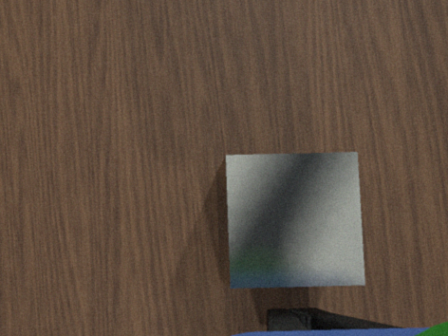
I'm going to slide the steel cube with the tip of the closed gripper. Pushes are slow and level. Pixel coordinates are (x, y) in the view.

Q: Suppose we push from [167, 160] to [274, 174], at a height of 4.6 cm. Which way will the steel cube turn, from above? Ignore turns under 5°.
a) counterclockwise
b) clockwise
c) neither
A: b
